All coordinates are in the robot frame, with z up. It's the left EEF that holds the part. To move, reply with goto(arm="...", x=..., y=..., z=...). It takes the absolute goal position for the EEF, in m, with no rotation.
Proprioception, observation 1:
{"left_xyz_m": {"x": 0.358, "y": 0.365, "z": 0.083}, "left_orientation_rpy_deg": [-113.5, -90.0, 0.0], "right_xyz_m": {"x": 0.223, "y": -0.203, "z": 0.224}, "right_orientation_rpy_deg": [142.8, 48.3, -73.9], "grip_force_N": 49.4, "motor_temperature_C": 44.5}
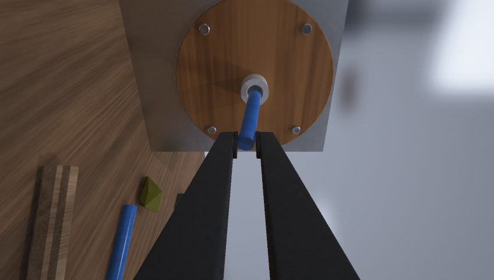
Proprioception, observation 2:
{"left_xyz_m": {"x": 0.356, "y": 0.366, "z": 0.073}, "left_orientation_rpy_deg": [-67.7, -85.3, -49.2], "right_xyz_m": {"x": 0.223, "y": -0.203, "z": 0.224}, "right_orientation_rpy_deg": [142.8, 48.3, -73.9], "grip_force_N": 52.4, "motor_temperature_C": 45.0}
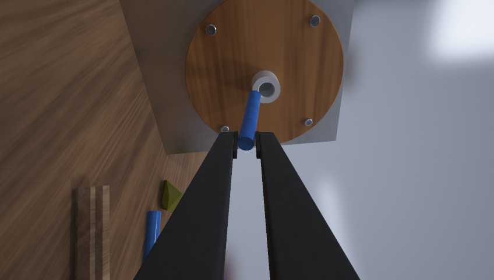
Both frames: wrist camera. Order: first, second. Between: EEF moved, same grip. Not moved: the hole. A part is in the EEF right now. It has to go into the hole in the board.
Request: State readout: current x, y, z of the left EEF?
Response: {"x": 0.356, "y": 0.366, "z": 0.073}
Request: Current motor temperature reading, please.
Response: 45.0 C
